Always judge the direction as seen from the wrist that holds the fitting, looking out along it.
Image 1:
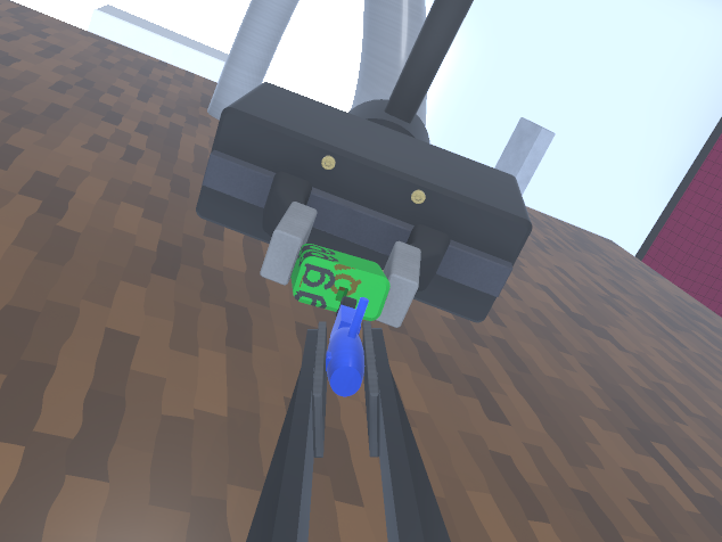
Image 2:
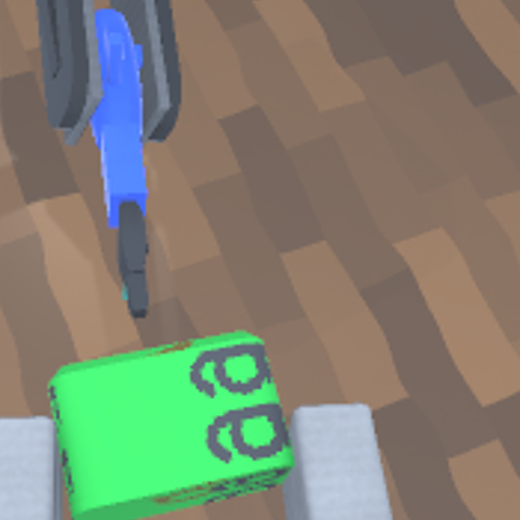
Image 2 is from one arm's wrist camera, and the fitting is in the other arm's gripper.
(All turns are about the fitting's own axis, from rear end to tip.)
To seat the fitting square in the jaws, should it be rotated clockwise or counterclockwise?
counterclockwise

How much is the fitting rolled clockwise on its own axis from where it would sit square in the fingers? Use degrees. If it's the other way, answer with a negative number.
19
